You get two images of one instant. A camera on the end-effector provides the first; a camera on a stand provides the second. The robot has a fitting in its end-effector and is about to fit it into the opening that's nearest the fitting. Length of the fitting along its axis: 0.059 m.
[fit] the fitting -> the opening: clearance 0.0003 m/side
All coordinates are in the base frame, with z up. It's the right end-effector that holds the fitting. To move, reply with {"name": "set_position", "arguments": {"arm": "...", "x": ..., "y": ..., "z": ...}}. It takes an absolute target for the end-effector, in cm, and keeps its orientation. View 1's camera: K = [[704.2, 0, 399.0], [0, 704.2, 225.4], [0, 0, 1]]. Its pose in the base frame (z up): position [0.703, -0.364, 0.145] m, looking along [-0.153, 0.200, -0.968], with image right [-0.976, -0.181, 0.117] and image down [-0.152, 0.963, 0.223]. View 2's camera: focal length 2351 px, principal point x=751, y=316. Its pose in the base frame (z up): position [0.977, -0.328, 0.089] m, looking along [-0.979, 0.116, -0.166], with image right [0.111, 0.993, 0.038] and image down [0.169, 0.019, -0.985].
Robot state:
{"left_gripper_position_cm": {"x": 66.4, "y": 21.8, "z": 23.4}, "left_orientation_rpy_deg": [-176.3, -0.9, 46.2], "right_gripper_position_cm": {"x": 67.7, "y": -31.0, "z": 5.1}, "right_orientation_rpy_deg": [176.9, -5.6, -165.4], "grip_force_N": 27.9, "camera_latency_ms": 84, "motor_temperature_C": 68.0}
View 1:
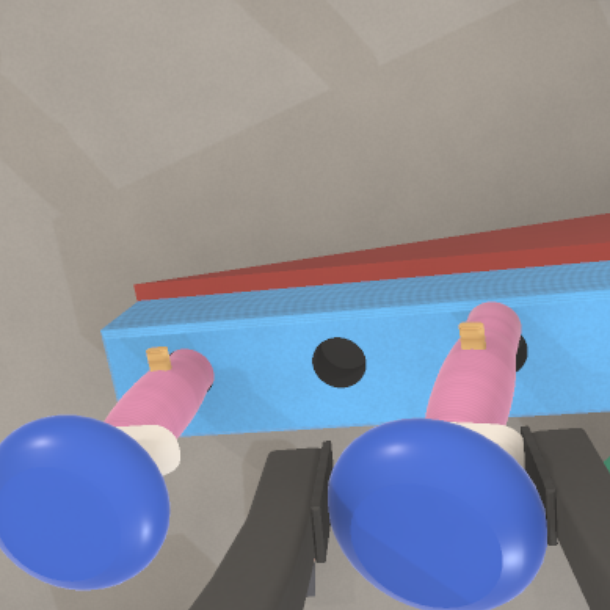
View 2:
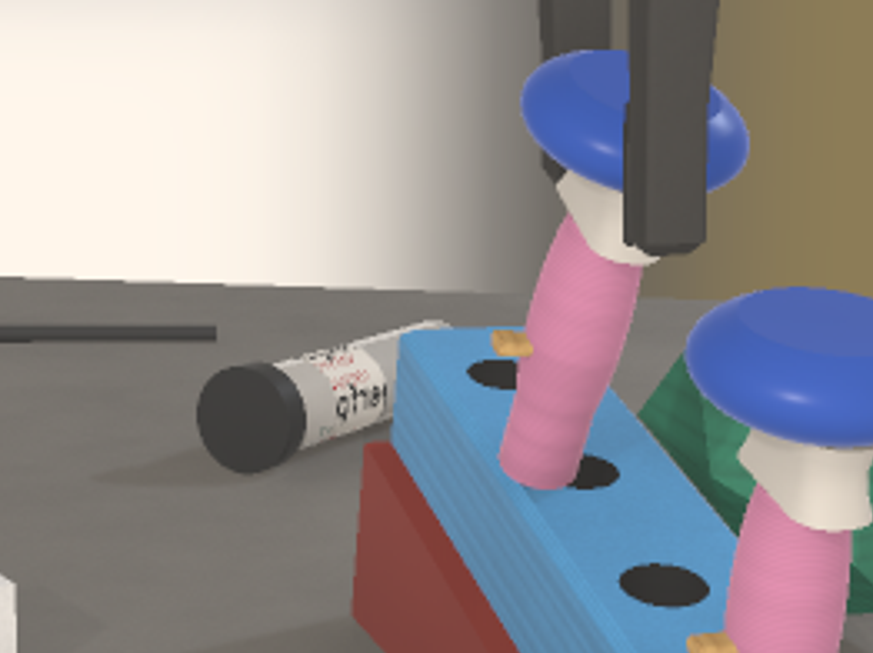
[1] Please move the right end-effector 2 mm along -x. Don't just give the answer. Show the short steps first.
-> Now at {"x": 67.7, "y": -31.0, "z": 5.1}
Move by {"x": -0.2, "y": 0.0, "z": 0.0}
x: 67.7 - 0.2 = 67.5
y: -31.0 + 0.0 = -31.0
z: 5.1 + 0.0 = 5.1
=> {"name": "set_position", "arguments": {"arm": "right", "x": 67.5, "y": -31.0, "z": 5.1}}
